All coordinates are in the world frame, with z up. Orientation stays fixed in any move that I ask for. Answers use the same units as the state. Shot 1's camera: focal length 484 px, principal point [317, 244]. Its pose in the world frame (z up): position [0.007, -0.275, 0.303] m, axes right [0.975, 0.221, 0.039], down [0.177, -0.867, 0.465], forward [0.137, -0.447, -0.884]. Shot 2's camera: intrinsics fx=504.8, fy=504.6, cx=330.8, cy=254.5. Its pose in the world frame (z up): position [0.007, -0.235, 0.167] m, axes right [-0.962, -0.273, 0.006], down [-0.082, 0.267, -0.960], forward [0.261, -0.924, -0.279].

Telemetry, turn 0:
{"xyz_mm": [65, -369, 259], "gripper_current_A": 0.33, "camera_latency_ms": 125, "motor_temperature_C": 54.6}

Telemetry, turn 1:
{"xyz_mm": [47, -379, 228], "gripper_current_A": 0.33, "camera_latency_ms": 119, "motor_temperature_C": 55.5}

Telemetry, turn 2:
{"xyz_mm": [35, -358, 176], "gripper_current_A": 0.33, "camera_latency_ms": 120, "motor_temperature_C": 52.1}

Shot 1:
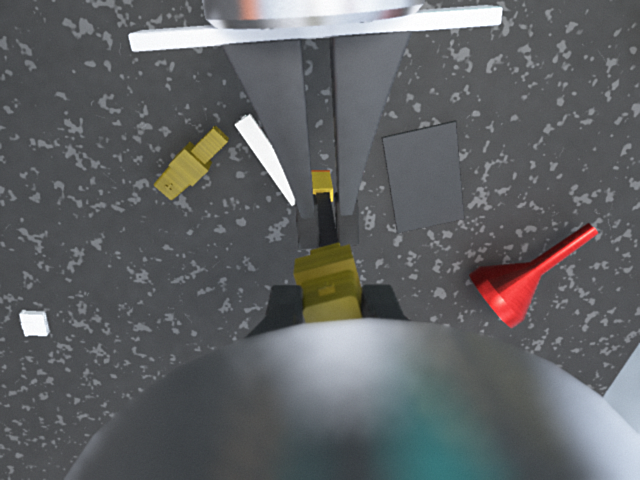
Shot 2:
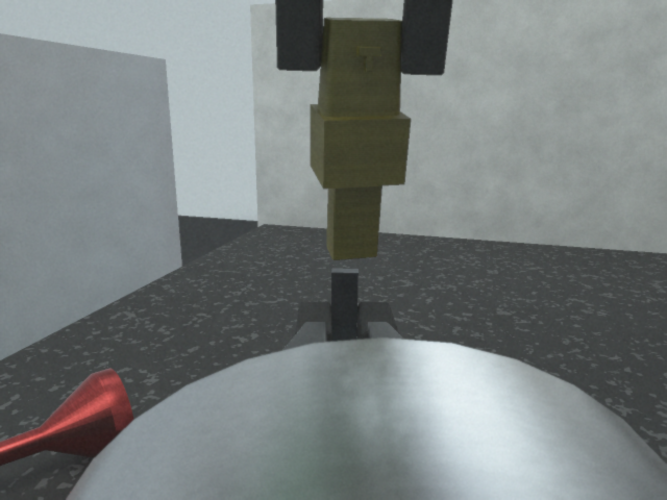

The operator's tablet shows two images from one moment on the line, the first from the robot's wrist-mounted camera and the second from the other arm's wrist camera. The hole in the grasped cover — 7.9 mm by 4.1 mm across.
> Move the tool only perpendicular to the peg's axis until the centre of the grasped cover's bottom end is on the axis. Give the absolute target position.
[38, -361, 176]
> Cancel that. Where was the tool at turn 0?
[65, -369, 259]
